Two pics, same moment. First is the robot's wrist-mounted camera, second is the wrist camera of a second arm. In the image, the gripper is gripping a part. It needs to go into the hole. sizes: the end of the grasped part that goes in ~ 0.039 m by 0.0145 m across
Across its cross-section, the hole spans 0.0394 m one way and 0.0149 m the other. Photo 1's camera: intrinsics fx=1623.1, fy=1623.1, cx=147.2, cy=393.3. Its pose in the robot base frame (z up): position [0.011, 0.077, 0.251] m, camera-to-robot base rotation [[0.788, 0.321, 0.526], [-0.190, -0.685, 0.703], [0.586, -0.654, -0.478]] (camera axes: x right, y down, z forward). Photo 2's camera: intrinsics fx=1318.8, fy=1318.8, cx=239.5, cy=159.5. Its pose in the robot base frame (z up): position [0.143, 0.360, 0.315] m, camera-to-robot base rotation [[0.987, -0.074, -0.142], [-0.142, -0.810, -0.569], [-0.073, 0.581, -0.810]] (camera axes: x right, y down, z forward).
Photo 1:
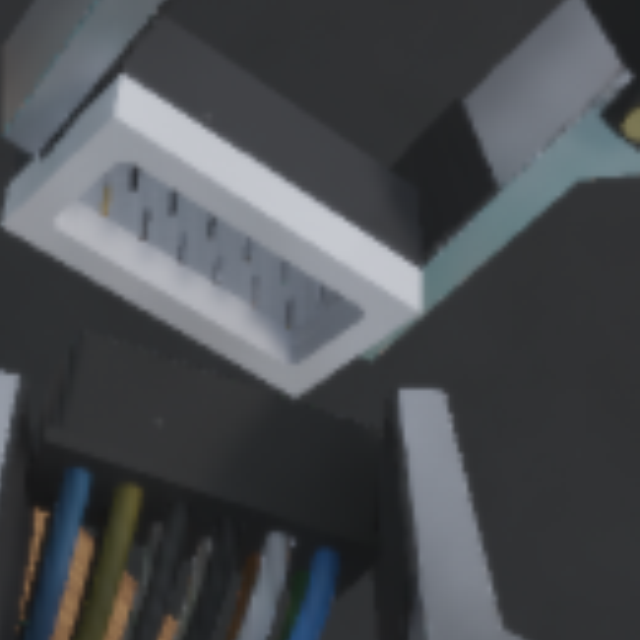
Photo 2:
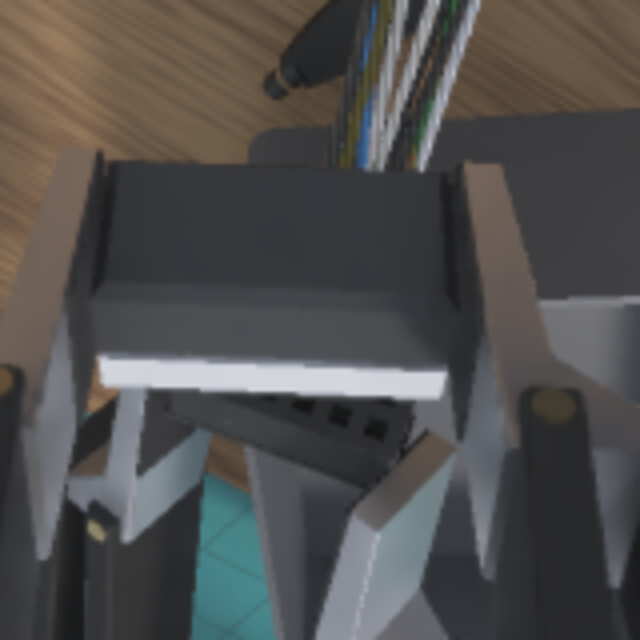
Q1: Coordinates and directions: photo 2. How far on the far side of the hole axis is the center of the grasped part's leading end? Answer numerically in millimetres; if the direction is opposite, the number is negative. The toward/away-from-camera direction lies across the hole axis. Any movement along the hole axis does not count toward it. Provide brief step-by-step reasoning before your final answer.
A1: Photo 2: leading end at [293, 380], hole at [273, 321]
Photo 1: leading end at [217, 410], hole at [213, 269]
Let g be the gap along the axis, d the offset away from photo 2's camera, and s the offset to the right in photo 2
s ≈ 3.5 mm
In photo 2 it looks 9.3 mm out along the axis: 0.53 g - 0.85 d + 0.01 s = 9.3
In photo 1 it looks 16.5 mm out along the axis: 0.73 g + 0.57 d + 0.39 s = 16.5
Solving: g = 19.7 mm, d = 1.4 mm
Answer: 1.4
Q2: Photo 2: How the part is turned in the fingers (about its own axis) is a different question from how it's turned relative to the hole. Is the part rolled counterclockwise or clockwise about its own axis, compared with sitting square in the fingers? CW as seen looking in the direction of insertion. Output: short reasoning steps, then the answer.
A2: Across its leading end, its midline runs from [181, 339] to [409, 421]
Square in the fingers, that would run from [201, 309] to [390, 454]
So it's rolled about 19° clockwise
Answer: clockwise
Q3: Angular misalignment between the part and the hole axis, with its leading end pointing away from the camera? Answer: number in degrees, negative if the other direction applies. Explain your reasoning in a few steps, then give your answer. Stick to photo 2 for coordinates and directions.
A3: Leading end at [293, 380]
10 mm back along its center line: [290, 403]
If it were straight, that would be at [291, 410]
The difference has a component of 6.0 px away from the camera
At about 5.34 px/mm, that's 6.0 / 5.34 = 1.1 mm
Its rear end leans asin(1.1 / 10) = 6° that way, so its leading end points toward the camera
Answer: -6
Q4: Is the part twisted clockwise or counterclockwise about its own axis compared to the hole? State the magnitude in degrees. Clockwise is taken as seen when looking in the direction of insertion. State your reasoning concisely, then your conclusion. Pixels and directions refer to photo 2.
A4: Across its leading end, its midline runs from [181, 339] to [409, 421]
Matched to the hole, that would run from [172, 374] to [414, 385]
So it's rolled about 18° counterclockwise
Answer: 18° counterclockwise
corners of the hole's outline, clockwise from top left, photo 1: [50, 224], [122, 156], [370, 313], [292, 368]
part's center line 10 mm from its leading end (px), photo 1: [204, 481]
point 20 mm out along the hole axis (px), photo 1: [201, 393]
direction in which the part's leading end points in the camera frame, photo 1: [0.17, -0.81, 0.55]
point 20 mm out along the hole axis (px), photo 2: [271, 387]
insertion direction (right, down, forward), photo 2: [0.00, -0.63, -0.78]
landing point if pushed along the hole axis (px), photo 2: [297, 314]
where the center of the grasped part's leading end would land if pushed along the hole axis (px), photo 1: [227, 288]
